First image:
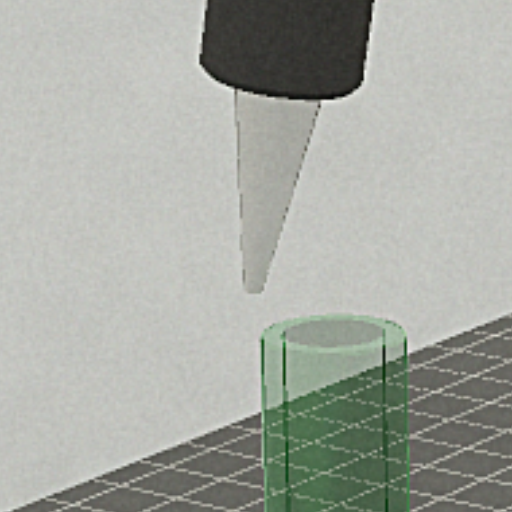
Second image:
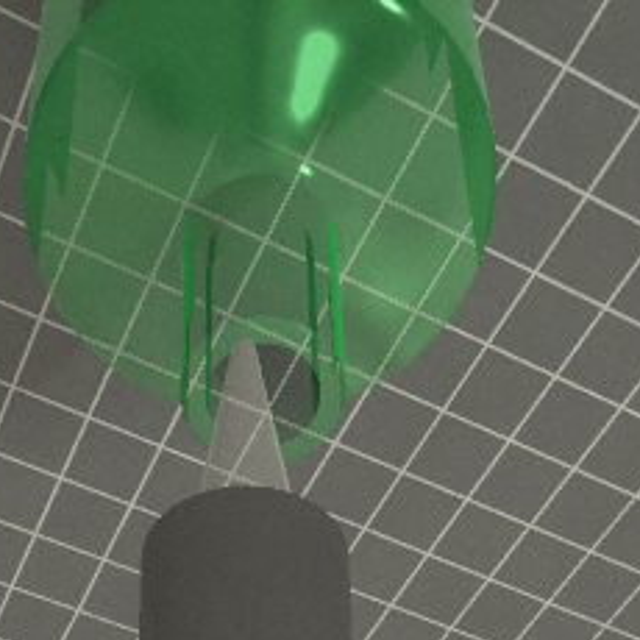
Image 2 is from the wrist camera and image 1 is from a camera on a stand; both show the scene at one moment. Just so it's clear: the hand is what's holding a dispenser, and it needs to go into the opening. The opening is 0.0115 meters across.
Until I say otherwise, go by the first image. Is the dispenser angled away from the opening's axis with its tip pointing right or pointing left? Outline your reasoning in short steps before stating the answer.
Tip at [252, 291]
30 mm back along its center line: [286, 28]
If it were straight, that would be at [244, 24]
The difference has a component of 42.3 px right
At about 9.19 px/mm, that's 42.3 / 9.19 = 4.6 mm
Its rear end leans asin(4.6 / 30) = 9° that way, so its tip points left
So: Left
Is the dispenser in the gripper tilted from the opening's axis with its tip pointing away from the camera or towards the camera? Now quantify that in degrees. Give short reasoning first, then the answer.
If it were straight, the dispenser would be seen about 75° from end-on
It's seen about 73° from end-on
Its rear end leans 75 - 73 = 2° towards the camera, so its tip points away from the camera
So: Away, 2°
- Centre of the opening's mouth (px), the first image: [333, 333]
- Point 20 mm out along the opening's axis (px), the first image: [329, 158]
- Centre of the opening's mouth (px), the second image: [262, 396]
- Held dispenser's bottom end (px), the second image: [243, 346]
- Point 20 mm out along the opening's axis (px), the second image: [265, 530]
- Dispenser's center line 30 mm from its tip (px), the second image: [245, 606]
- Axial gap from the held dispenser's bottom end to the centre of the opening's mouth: 5.1 mm
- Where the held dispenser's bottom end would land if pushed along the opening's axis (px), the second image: [243, 314]
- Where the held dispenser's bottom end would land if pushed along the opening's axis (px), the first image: [253, 335]
